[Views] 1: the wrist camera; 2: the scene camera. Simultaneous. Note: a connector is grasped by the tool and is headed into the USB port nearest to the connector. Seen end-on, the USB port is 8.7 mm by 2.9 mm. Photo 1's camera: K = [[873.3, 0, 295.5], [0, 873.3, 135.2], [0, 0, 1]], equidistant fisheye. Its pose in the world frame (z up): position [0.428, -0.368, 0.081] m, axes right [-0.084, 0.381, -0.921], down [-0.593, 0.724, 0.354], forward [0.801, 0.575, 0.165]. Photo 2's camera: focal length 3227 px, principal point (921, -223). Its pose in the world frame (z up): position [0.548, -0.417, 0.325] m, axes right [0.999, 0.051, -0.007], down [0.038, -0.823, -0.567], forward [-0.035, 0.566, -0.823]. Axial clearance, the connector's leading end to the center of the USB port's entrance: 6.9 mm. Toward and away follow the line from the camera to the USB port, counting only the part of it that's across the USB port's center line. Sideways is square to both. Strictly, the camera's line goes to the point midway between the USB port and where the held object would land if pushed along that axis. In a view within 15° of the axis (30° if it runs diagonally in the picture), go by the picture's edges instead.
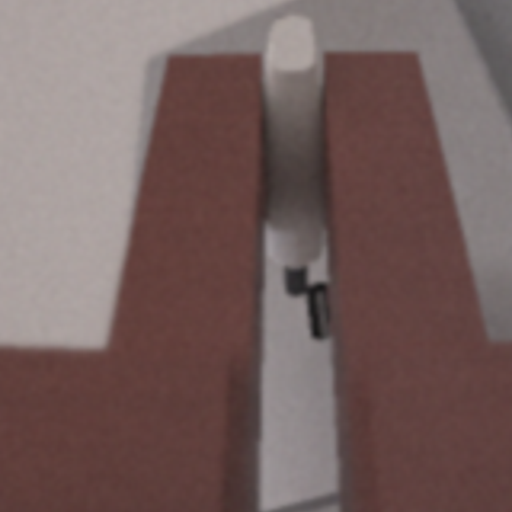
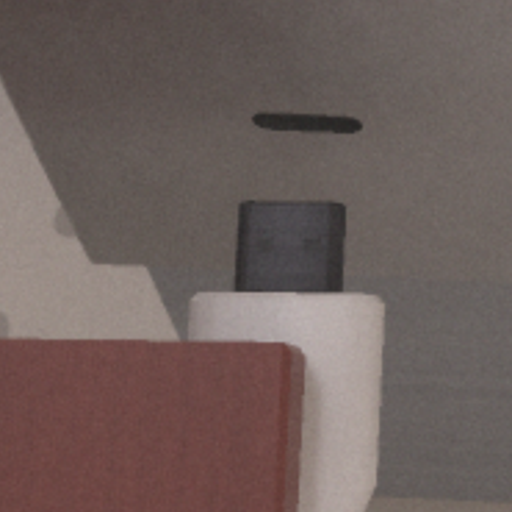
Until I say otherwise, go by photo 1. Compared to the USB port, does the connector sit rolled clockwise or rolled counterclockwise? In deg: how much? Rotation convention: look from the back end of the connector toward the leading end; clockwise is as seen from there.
4° clockwise
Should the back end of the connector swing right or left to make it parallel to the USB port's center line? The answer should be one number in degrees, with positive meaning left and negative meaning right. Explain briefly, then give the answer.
Leading end at (296, 270)
20 mm back along its center line: (293, 110)
If it were straight, that would be at (212, 132)
The difference has a component of 80.7 px right
At about 10.98 px/mm, that's 80.7 / 10.98 = 7.3 mm
Its back end leans asin(7.3 / 20) = 21° that way, so its leading end points left
Answer: +21
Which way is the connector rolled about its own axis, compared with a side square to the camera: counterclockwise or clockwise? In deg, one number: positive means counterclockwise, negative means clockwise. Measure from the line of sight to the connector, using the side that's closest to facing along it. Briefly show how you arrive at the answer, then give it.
Across its leading end, its midline runs from (284, 270) to (307, 270)
Square to the camera, that would run from (284, 270) to (307, 270)
So it's rolled about 0°
Answer: 0
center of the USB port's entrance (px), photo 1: (319, 310)
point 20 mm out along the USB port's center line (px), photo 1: (243, 185)
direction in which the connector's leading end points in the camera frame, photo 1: [0.01, 0.82, 0.57]
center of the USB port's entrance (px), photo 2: (307, 122)
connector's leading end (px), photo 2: (292, 202)
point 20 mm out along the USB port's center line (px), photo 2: (264, 359)
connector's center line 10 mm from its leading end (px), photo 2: (285, 334)
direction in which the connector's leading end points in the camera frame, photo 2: [0.01, -0.98, 0.22]
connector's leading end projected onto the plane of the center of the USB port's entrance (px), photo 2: (307, 122)
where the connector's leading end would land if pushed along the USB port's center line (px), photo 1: (320, 310)
